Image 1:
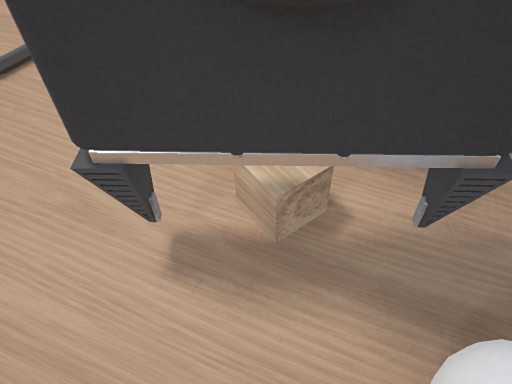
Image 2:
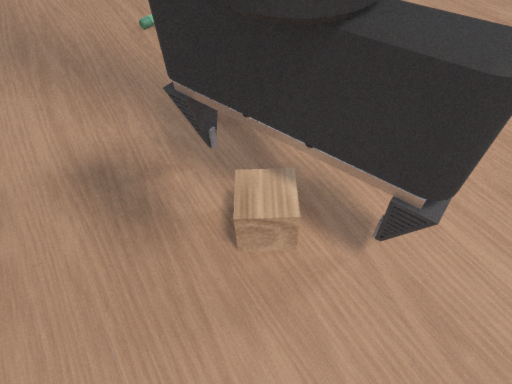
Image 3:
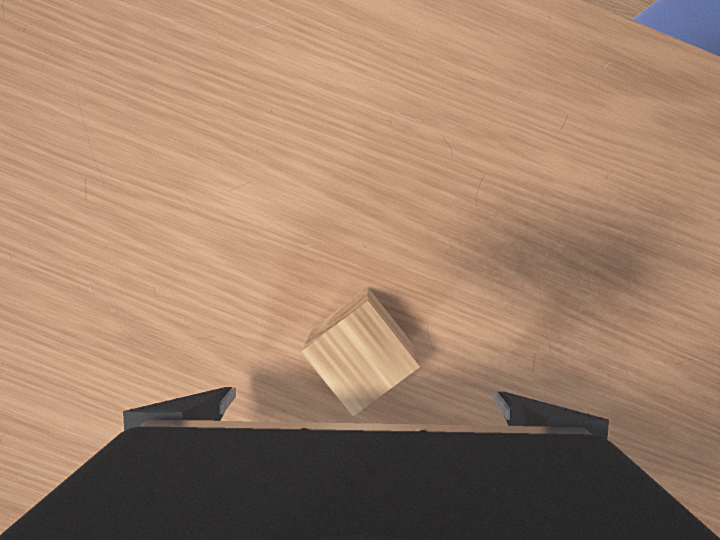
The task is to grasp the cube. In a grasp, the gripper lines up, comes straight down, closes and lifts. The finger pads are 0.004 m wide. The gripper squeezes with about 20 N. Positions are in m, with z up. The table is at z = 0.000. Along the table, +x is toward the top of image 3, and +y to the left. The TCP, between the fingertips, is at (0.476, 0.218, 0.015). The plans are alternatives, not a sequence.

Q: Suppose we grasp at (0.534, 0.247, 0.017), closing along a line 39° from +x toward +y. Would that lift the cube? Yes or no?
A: No

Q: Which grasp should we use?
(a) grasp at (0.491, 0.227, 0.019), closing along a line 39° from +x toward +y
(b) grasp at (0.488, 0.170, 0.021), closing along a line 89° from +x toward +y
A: (a)

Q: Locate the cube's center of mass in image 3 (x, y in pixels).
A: (360, 346)
